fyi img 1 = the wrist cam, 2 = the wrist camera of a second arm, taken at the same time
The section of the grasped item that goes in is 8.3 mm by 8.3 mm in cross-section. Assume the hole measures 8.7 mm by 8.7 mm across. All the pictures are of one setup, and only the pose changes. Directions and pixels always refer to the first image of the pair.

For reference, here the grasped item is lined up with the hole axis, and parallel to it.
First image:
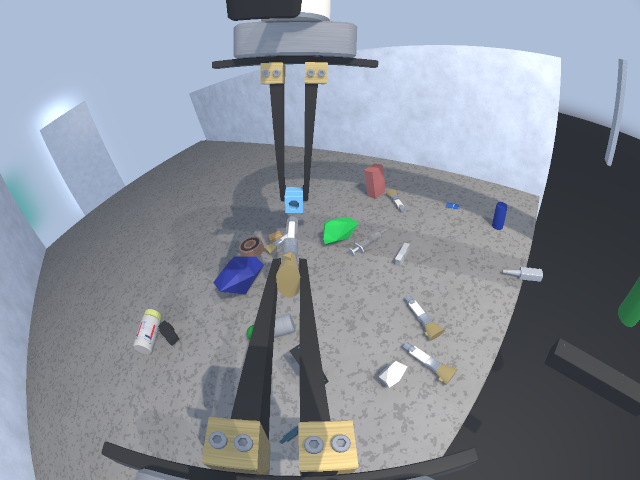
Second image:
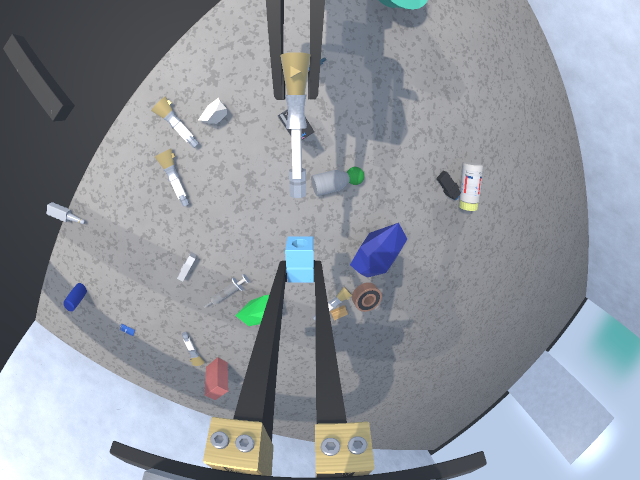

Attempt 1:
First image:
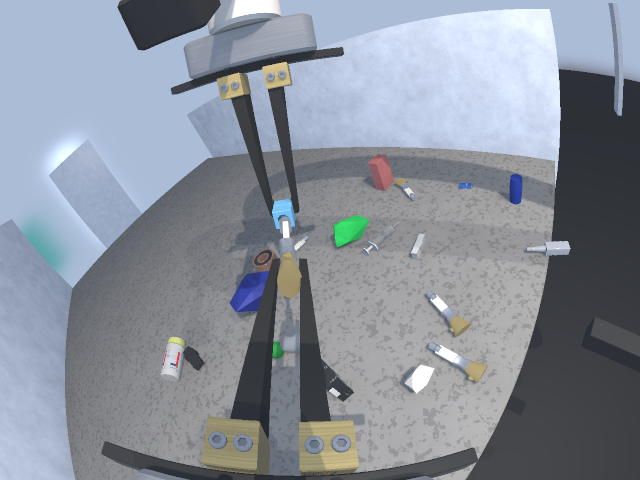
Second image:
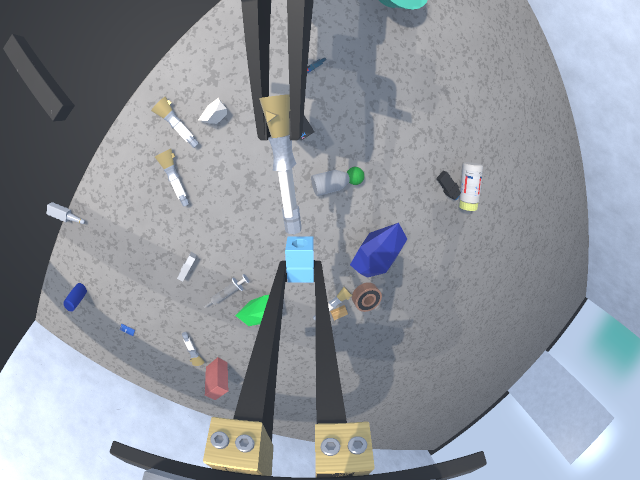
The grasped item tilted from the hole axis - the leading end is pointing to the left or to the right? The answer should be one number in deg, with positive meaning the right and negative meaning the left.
-5
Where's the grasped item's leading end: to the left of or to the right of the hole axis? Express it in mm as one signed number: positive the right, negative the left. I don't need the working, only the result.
+1.4
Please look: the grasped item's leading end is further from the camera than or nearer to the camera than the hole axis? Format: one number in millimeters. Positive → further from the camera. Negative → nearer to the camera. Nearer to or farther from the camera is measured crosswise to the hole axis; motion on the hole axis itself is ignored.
-4.5
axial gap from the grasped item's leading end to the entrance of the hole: 10.3 mm

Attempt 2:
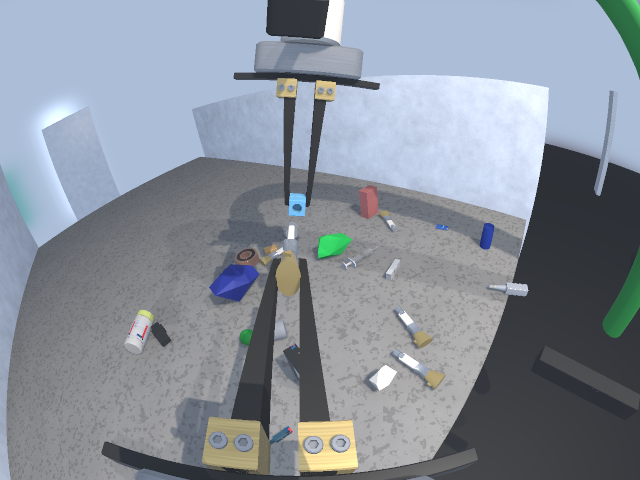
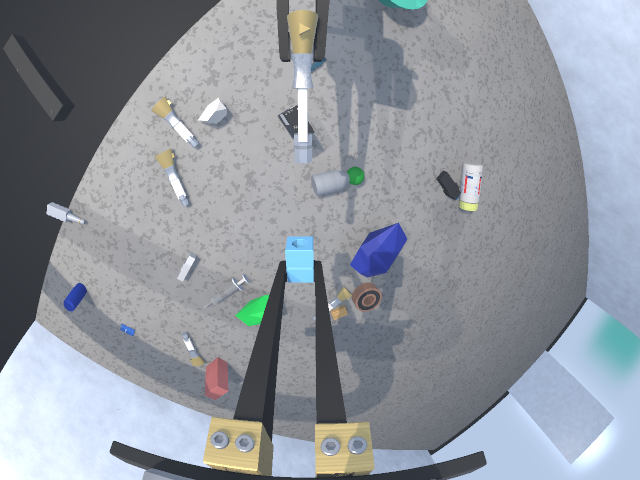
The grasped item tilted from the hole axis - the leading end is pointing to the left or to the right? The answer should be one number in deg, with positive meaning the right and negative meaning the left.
0
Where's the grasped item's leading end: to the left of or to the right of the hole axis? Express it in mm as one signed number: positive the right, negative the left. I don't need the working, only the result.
-3.1
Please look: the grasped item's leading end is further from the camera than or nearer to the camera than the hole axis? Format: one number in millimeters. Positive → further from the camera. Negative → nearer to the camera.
-2.4
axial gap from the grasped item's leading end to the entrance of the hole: 48.4 mm

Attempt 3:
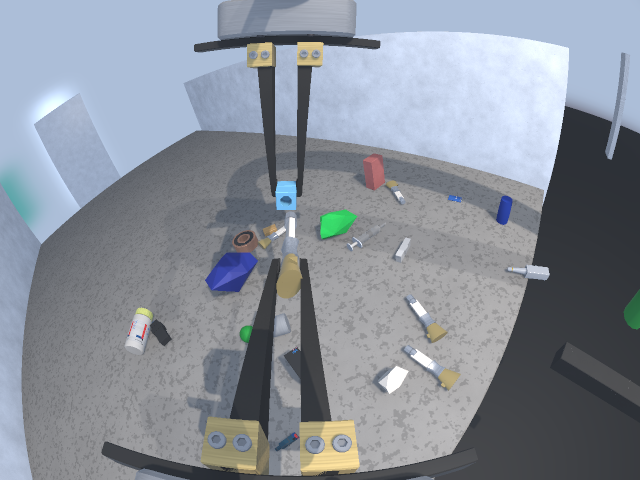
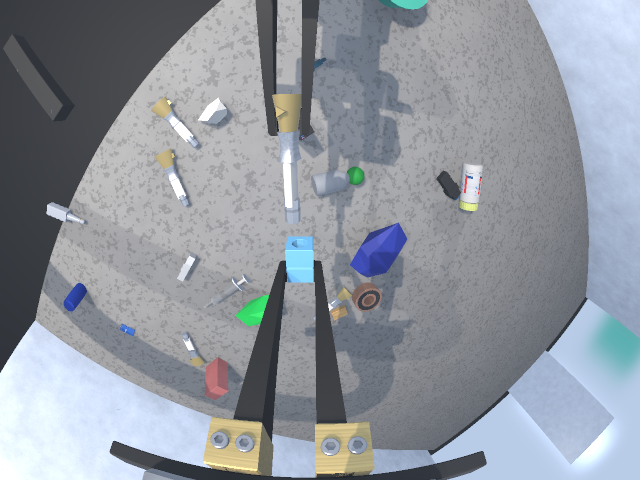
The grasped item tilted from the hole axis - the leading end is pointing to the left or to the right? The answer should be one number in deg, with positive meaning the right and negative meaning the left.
-1
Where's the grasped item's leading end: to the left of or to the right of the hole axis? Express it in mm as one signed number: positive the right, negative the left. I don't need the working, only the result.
+4.7
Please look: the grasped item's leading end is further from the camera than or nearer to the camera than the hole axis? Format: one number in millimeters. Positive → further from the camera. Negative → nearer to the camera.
+6.9
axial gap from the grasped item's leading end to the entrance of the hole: 10.4 mm

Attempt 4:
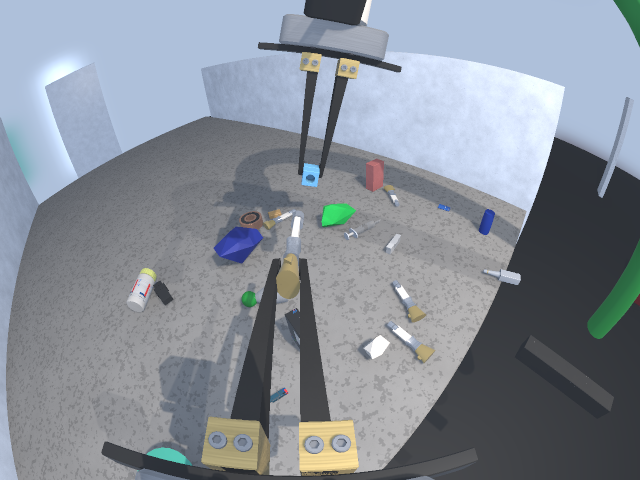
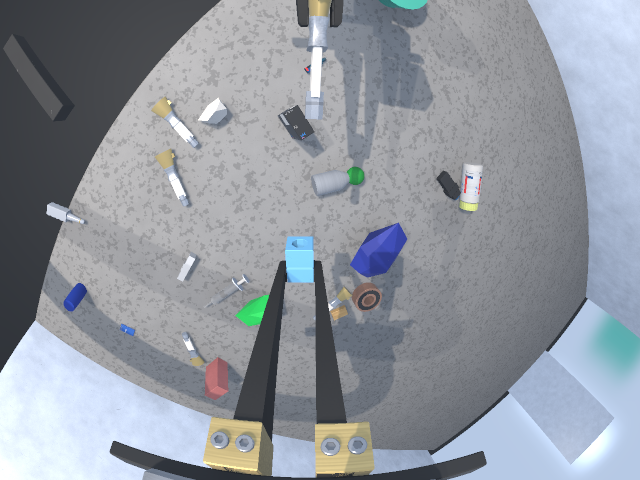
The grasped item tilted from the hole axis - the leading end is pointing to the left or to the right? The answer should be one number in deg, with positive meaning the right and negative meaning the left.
+3
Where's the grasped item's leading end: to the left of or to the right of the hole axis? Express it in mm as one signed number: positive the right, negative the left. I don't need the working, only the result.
-8.5
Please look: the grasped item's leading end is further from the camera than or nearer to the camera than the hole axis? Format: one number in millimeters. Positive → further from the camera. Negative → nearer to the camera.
+3.0
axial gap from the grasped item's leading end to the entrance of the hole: 68.7 mm
